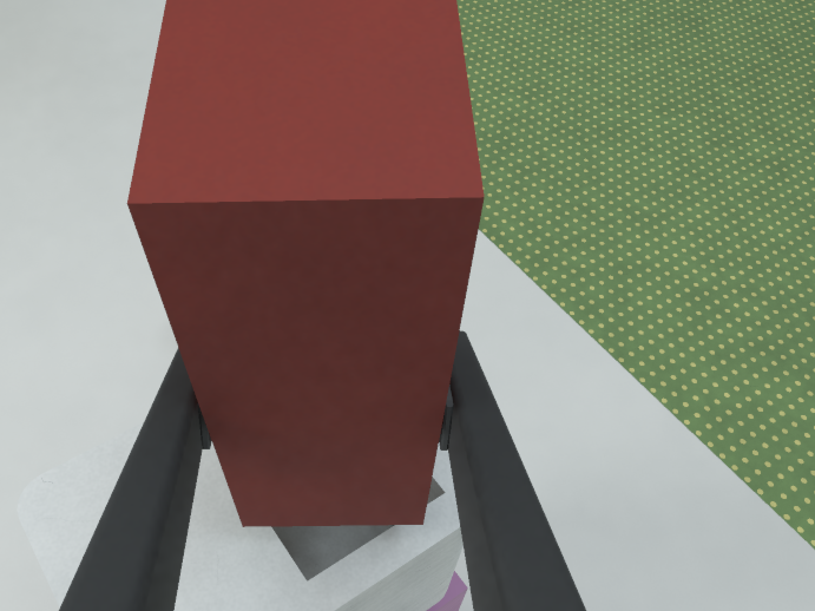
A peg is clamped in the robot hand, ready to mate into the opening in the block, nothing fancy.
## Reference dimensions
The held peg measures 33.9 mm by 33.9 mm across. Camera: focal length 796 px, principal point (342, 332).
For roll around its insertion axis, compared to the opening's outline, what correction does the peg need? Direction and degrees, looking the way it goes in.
Counterclockwise 34°
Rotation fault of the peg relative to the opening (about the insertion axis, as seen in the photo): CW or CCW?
CW
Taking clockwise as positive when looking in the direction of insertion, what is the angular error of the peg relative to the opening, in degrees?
34°
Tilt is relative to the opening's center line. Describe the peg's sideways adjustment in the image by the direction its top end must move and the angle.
Right, 3°
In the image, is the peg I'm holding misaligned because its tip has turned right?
Yes
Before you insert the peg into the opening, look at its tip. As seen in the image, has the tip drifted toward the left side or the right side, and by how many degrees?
The right side, 3 degrees
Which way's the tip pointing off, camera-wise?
Away from the camera.
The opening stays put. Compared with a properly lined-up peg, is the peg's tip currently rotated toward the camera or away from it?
The tip is rotated 4° away from the camera.
